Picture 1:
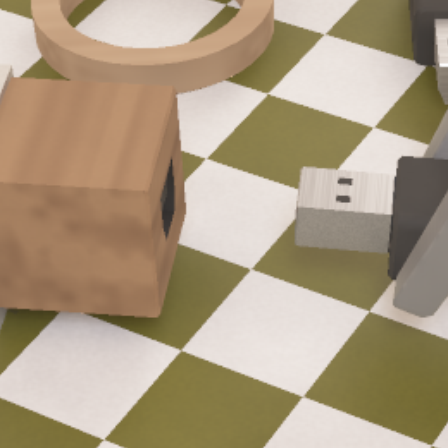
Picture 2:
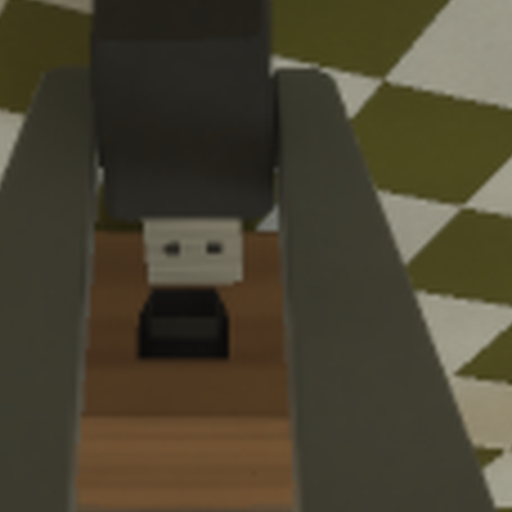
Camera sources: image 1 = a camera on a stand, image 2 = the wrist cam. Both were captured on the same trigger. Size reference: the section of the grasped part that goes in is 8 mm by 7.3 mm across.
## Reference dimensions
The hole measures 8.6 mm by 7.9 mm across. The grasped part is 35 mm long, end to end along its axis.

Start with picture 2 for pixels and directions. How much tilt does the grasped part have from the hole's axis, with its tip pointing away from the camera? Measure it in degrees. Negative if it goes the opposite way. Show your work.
If it were straight, the grasped part would be seen about 29° from end-on
It's seen about 33° from end-on
Its back end leans 33 - 29 = 4° further from the camera, so its tip points nearer to the camera
So: -4
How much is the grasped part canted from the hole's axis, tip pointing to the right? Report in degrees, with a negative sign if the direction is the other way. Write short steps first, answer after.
Tip at (196, 249)
30 mm back along its center line: (180, 35)
If it were straight, that would be at (194, 54)
The difference has a component of 13.4 px to the left
At about 13.18 px/mm, that's 13.4 / 13.18 = 1.0 mm
Its back end leans asin(1.0 / 30) = 2° that way, so its tip points to the right
So: 2
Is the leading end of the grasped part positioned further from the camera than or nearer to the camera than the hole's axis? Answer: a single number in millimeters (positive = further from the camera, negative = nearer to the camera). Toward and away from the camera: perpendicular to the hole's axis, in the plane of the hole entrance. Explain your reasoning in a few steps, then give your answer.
Picture 2: tip at (196, 249), hole at (183, 323)
Picture 1: tip at (297, 209), hole at (168, 202)
Let g be the gap along the axis, d the offset away from picture 2's camera, and s the offset to the right in picture 2
s ≈ 1.2 mm
In picture 2 it looks 6.6 mm out along the axis: 0.46 g + 0.89 d - 0.01 s = 6.6
In picture 1 it looks 16.1 mm out along the axis: 0.98 g + 0.11 d - 0.13 s = 16.1
Solving: g = 16.7 mm, d = -1.2 mm
So: -1.2
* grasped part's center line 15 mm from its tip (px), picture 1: (416, 219)
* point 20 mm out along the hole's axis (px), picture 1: (324, 211)
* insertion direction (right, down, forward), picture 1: [-0.99, -0.07, 0.08]
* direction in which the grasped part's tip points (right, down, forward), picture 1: [-1.00, -0.09, 0.01]
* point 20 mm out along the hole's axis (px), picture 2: (181, 219)
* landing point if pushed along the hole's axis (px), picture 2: (196, 334)
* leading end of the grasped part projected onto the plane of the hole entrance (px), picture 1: (166, 201)
